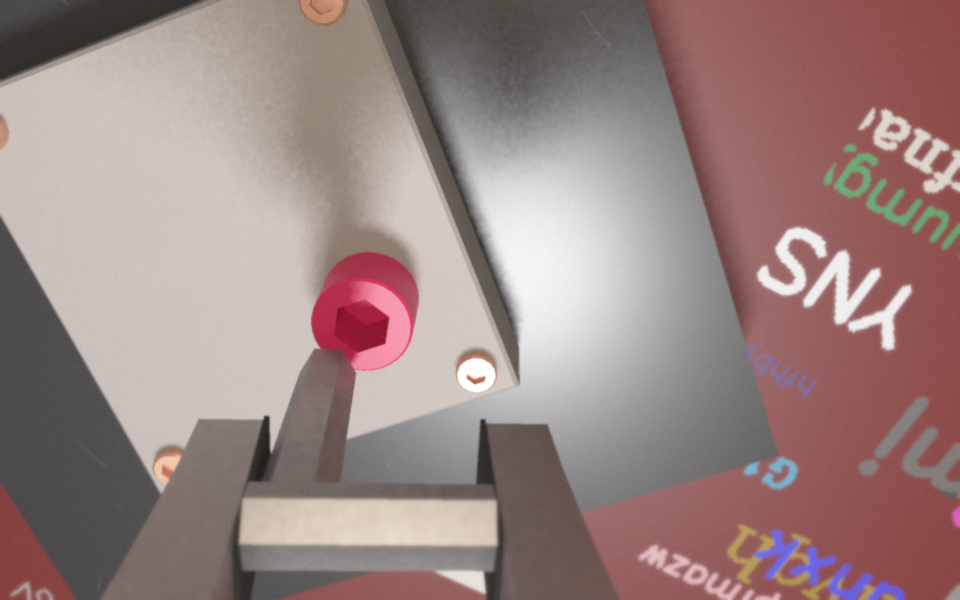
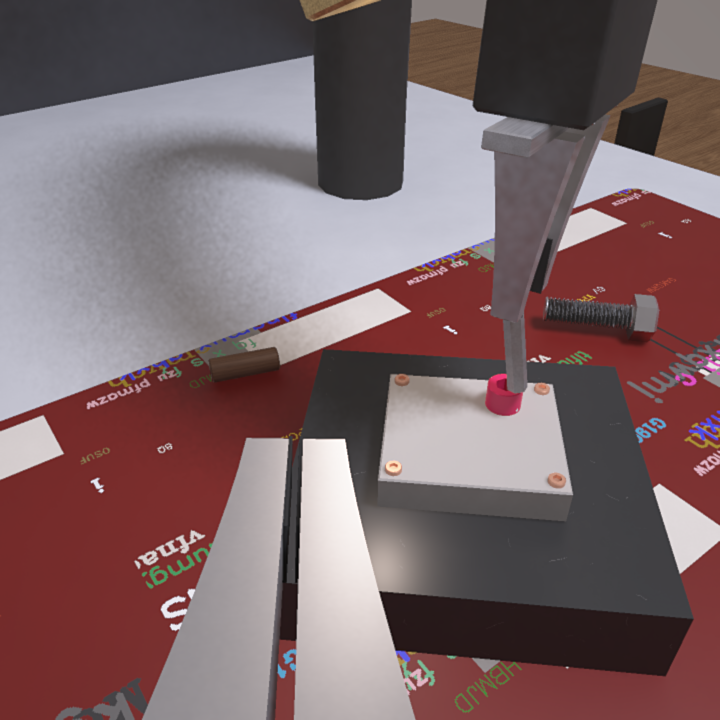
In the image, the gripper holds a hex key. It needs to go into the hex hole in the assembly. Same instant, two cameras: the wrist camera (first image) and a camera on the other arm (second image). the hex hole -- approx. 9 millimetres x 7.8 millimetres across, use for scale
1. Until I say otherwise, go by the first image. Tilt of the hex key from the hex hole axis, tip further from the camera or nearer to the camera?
Further
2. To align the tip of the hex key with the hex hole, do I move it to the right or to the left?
Right
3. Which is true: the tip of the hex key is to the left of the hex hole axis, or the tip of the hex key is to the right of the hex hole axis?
Left
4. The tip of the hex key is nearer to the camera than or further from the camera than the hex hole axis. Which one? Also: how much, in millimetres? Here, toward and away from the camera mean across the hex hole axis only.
Further, 7.3 mm
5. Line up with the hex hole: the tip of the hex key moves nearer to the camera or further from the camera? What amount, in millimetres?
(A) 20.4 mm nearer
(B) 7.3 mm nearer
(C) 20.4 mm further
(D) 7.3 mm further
B
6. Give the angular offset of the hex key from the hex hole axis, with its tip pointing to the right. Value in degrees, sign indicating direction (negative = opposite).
-2
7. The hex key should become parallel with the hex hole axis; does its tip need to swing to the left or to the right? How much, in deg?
Right, 2 deg
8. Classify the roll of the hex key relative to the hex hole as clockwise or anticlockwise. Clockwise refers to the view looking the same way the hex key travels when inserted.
Clockwise
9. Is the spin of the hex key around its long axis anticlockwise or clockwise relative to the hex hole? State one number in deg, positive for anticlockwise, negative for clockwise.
-23
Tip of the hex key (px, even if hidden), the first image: [328, 371]
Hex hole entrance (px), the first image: [361, 326]
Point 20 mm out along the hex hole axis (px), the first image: [341, 391]
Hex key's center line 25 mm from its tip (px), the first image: [315, 424]
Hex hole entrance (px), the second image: [505, 384]
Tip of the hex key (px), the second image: [517, 389]
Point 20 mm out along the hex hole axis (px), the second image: [511, 346]
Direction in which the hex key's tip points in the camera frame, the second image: [0.14, 0.89, 0.43]
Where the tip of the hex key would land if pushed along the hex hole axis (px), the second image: [516, 395]
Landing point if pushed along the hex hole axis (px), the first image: [331, 362]
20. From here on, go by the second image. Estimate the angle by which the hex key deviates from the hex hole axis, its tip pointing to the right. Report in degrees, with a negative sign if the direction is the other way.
+11
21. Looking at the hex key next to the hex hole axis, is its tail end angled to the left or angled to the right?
Left
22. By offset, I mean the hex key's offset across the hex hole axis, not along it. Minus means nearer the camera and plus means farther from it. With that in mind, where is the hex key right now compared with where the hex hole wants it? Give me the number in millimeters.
-5.9 mm
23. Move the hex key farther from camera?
Yes
